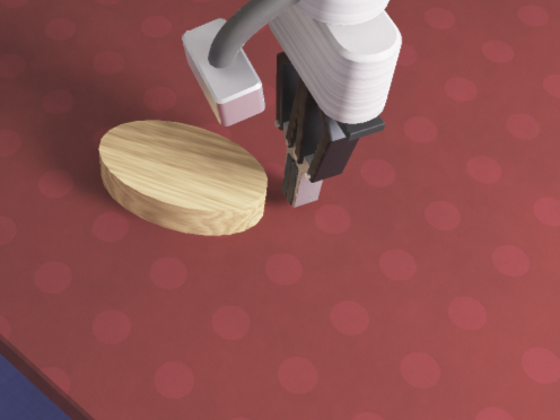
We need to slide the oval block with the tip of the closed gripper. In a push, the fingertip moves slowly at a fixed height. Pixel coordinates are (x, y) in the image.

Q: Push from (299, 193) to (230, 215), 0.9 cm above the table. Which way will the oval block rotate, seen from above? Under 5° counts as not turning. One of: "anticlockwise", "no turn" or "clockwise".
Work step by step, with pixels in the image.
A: In the image, it goes mostly left.
The center of mass is at (182, 176). Projected to the push's height, it's at (181, 181).
The push's line passes below the center of mass.
Pushing left, below the center of mass, turns it clockwise.
Answer: clockwise
